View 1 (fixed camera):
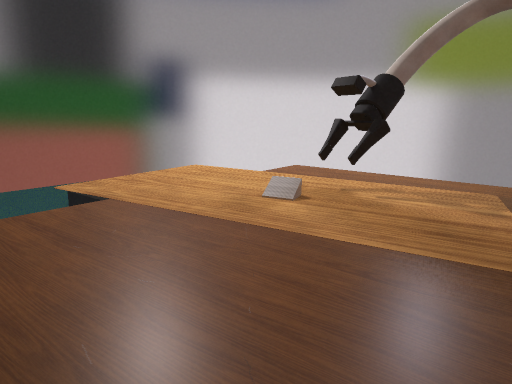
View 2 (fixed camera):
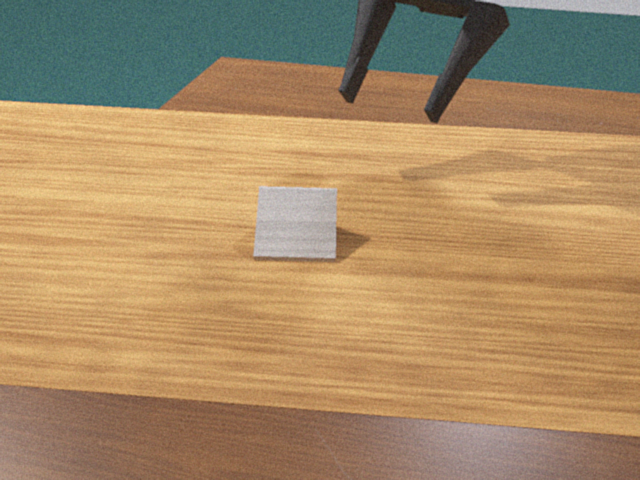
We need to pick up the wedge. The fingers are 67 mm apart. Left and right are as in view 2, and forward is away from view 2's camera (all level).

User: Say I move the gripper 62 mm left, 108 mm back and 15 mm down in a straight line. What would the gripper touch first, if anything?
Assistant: Nothing
